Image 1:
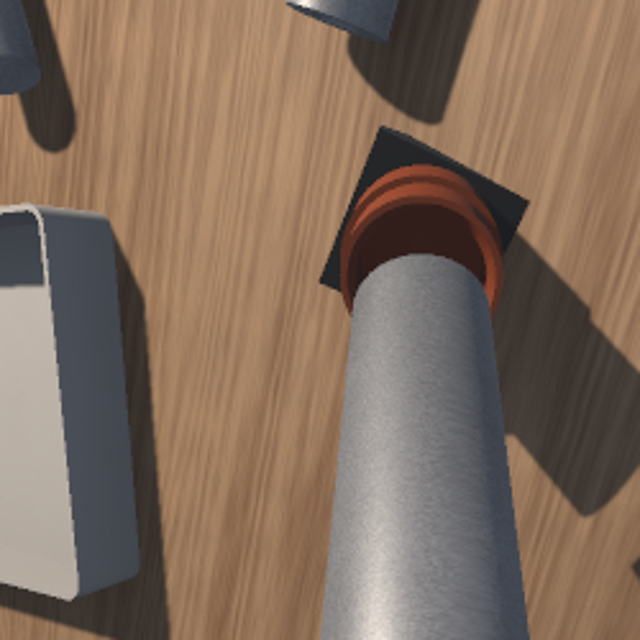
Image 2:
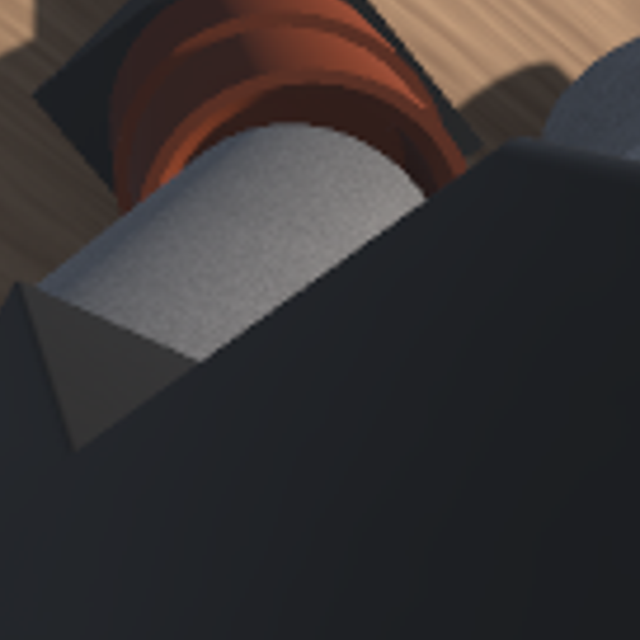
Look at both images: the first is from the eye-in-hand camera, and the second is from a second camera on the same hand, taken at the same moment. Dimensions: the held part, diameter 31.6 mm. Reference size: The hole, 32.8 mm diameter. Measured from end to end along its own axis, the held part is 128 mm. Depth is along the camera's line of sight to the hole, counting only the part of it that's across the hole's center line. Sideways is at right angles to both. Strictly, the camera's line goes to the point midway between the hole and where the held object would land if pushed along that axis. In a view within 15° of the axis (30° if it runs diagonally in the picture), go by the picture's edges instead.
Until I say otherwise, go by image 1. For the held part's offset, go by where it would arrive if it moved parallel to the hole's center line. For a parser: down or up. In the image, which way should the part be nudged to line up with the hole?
up
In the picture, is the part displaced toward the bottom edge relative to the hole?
Yes
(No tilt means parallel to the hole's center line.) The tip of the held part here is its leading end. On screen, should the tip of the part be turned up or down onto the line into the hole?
down
